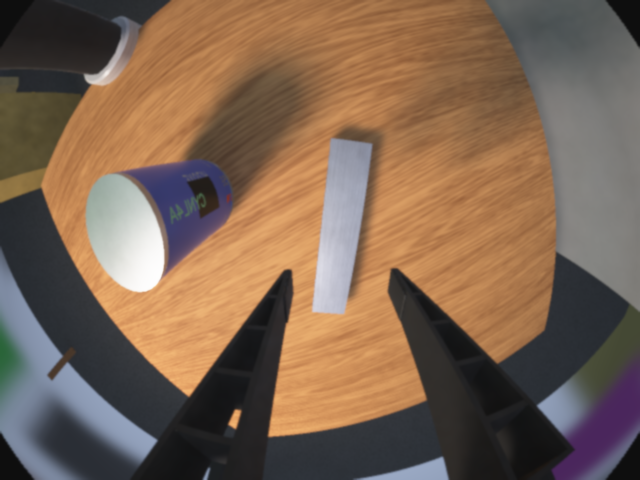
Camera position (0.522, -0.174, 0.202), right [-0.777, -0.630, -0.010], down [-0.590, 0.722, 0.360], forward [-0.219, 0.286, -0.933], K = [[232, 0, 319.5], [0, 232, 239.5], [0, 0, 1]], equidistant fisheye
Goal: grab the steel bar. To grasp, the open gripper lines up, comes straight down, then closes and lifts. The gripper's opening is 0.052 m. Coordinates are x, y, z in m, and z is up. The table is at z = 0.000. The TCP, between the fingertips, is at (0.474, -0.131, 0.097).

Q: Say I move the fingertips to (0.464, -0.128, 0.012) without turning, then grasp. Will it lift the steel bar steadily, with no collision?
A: Yes

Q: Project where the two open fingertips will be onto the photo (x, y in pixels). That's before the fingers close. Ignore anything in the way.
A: (310, 239) and (369, 239)

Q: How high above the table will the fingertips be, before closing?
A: 0.012 m

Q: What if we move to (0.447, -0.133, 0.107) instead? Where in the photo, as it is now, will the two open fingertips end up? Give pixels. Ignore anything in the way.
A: (333, 317) and (425, 312)

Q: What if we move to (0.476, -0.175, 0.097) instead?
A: (344, 217) and (442, 219)

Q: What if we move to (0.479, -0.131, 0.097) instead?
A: (284, 275) and (381, 274)

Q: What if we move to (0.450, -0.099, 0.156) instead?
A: (282, 420) and (396, 416)
